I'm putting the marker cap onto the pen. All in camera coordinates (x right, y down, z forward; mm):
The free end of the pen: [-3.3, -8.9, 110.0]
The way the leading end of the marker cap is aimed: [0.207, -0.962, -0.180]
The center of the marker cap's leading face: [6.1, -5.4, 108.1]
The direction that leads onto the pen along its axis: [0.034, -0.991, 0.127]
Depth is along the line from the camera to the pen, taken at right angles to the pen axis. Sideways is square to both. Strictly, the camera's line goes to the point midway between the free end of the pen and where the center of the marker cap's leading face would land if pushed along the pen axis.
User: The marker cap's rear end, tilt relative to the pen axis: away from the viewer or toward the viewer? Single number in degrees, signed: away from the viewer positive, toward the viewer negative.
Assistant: 18
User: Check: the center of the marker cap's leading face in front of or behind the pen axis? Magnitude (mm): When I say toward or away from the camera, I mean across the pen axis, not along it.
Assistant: In front, 1.4 mm
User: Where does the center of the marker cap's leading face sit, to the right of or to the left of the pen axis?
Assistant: Right
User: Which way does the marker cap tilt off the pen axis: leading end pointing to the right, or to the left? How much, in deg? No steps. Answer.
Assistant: Right, 10°
